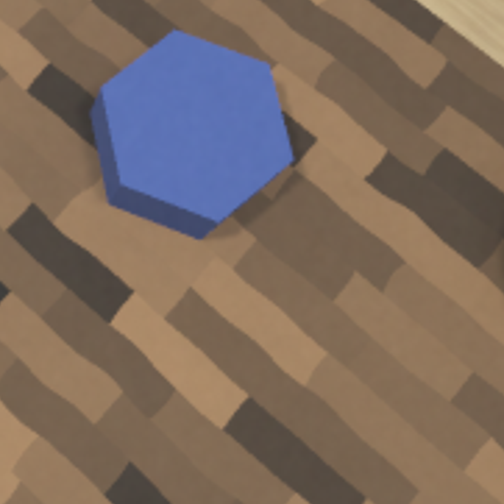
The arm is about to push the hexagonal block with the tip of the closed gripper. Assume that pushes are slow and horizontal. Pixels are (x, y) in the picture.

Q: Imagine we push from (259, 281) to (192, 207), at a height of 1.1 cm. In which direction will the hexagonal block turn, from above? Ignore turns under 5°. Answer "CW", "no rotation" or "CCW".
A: CW
